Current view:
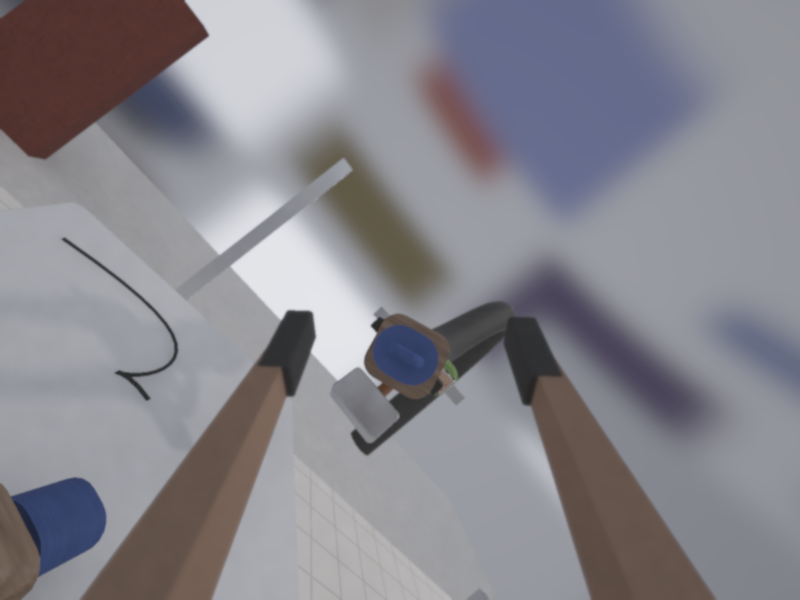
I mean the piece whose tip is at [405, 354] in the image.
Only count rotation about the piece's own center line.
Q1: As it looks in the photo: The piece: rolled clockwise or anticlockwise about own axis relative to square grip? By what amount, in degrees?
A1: anticlockwise, 19 degrees
